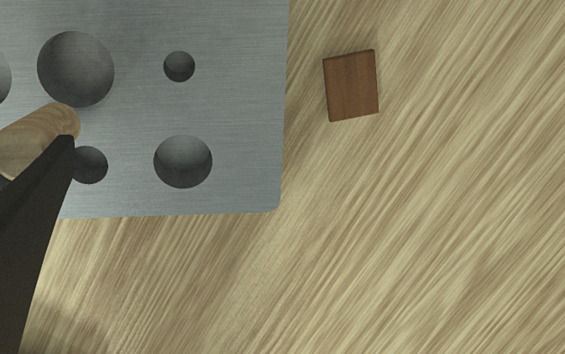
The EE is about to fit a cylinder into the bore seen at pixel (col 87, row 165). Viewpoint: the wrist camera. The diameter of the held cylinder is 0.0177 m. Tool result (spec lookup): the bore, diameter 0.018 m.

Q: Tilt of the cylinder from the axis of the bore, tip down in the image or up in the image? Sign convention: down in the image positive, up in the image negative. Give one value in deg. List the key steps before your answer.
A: Tip at [58, 124]
30 mm back along its center line: [35, 142]
If it were straight, that would be at [34, 154]
The difference has a component of 11.3 px up in the image
At about 2.93 px/mm, that's 11.3 / 2.93 = 3.9 mm
Its tail end leans asin(3.9 / 30) = 7° that way, so its tip points down in the image
=> 7
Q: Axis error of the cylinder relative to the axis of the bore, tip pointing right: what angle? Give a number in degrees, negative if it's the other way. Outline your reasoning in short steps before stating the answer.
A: Tip at [58, 124]
30 mm back along its center line: [35, 142]
If it were straight, that would be at [34, 154]
The difference has a component of 1.7 px right
At about 3.13 px/mm, that's 1.7 / 3.13 = 0.5 mm
Its tail end leans asin(0.5 / 30) = 1° that way, so its tip points left
=> -1
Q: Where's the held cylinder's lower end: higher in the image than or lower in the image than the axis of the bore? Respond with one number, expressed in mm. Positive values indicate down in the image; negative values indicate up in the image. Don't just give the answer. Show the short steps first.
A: Tip at [58, 124], bore at [87, 165]
Gap along the axis ≈ 11.1 mm
Pushed straight in, it lands at [65, 115]
Its miss has a component of 50.1 px up in the image
Scale that way ≈ 2.26 px/mm
Offset = 50.1 / 2.26 = 22.2 mm
=> -22.2
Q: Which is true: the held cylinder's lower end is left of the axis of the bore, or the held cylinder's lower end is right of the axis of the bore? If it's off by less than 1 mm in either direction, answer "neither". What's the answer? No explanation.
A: left
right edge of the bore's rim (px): [108, 165]
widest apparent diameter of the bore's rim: 43 px
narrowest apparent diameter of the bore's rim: 38 px
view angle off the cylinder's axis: 18°
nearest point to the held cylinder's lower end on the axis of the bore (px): [81, 176]
